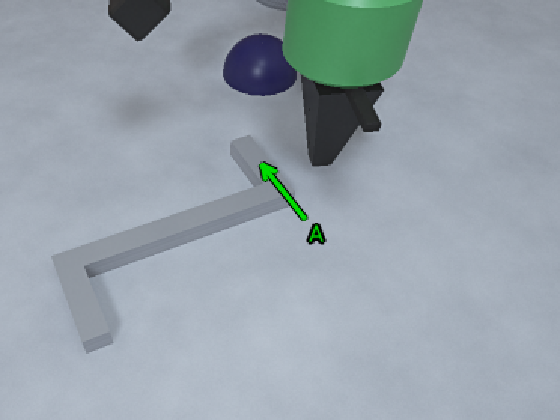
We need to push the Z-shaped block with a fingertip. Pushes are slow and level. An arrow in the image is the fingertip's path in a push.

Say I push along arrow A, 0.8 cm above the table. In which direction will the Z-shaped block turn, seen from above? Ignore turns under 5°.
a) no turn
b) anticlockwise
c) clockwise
b
